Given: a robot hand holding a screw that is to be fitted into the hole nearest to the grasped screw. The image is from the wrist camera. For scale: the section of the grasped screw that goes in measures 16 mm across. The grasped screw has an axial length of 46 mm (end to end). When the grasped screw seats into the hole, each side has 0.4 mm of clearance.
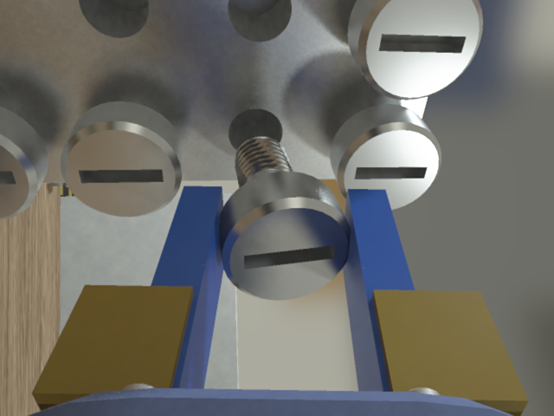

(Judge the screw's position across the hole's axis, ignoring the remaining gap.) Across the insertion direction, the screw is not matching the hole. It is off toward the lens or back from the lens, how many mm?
Back from the lens, 4.6 mm.
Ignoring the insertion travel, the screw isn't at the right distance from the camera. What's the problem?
It's too far from the camera.
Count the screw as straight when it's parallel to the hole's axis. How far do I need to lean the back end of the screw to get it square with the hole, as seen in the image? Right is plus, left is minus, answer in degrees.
-4°
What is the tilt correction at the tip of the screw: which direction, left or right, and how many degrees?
Right, 4°
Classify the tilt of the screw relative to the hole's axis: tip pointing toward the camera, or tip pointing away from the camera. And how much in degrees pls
Away, 2 degrees
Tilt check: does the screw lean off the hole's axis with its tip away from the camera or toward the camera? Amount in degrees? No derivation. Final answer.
Away, 2 degrees
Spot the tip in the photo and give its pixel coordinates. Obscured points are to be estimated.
x=259, y=158
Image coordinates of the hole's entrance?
x=255, y=133
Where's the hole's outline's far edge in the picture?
x=259, y=156
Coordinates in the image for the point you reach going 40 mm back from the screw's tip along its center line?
x=285, y=241
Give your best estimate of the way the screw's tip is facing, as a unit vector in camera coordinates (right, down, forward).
[-0.20, -0.57, 0.80]
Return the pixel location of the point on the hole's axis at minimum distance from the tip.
x=257, y=145
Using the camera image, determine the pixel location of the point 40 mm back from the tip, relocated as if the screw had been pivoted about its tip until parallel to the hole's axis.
x=273, y=248
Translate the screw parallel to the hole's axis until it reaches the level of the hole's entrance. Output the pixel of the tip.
x=257, y=146
